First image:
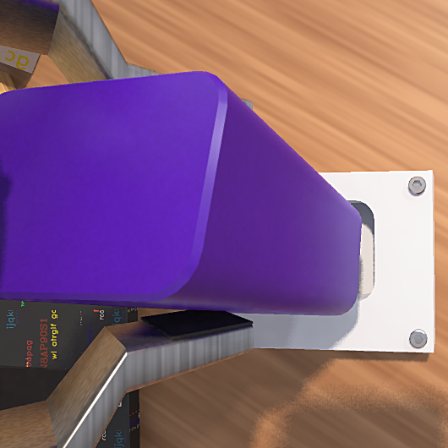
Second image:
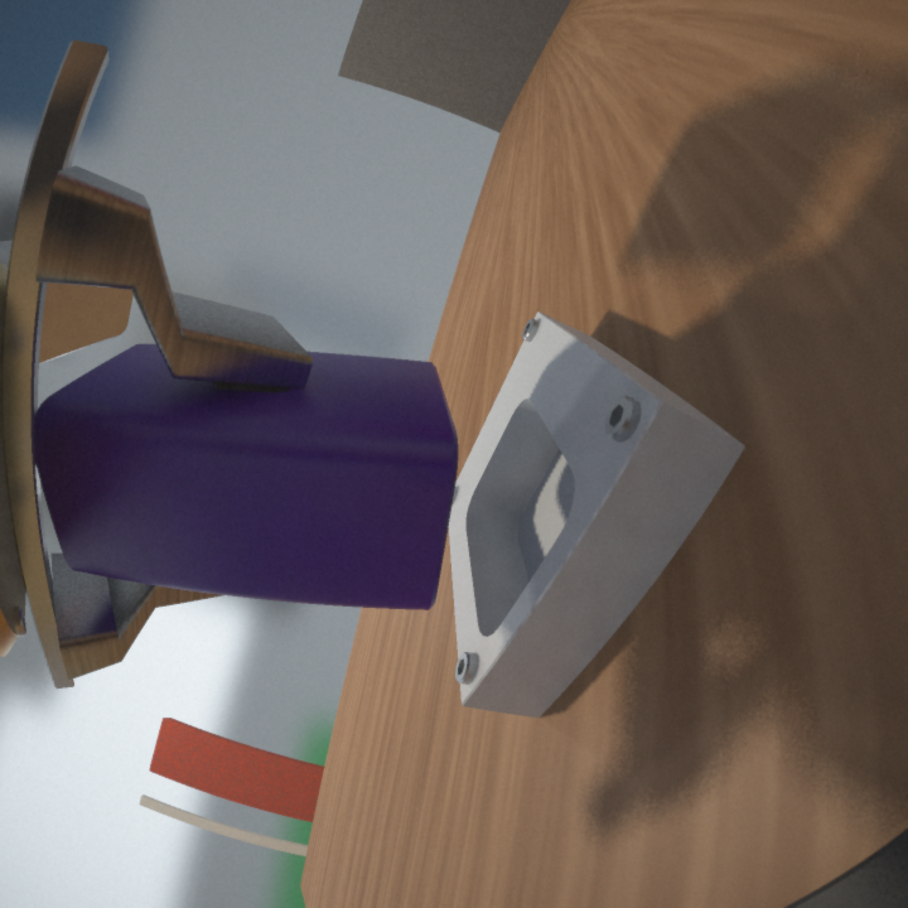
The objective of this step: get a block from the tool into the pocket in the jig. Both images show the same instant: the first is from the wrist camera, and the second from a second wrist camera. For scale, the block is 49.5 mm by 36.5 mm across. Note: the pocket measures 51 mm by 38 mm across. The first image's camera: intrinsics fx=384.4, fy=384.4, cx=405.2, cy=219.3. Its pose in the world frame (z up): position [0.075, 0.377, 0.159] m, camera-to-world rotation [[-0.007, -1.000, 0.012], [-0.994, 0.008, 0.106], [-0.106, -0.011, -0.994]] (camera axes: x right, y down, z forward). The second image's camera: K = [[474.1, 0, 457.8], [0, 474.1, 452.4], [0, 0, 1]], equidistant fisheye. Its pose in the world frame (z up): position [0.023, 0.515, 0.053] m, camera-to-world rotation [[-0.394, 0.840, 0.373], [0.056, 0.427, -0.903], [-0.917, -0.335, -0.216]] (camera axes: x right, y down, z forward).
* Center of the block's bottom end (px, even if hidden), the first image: (289, 258)
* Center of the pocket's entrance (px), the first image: (308, 250)
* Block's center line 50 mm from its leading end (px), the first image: (178, 218)
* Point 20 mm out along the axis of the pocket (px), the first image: (286, 255)
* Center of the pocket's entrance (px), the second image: (507, 505)
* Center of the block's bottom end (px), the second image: (432, 473)
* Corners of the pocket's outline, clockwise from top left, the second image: (524, 390), (584, 492), (481, 652), (463, 511)
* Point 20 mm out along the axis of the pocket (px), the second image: (419, 475)
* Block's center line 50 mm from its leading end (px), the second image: (194, 455)
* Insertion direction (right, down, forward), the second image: [0.92, 0.33, 0.22]
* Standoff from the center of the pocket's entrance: 17.7 mm
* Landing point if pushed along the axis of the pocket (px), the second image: (509, 500)
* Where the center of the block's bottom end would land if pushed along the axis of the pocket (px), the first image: (308, 254)
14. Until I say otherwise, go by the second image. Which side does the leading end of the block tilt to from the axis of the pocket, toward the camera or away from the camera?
Toward
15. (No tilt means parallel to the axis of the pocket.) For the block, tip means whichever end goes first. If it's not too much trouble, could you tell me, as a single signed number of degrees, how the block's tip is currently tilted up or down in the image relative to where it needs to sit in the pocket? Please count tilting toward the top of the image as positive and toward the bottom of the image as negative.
+15.2°
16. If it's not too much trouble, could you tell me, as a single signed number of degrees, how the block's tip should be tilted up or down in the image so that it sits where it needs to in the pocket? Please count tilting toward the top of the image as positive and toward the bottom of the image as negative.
-15.2°
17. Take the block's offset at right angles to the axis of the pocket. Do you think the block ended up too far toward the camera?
Yes
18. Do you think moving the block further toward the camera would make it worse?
Yes
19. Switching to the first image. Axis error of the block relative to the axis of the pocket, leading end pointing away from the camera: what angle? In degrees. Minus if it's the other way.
-1.6
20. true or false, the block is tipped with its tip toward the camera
true
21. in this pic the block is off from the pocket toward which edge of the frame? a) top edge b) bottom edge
b
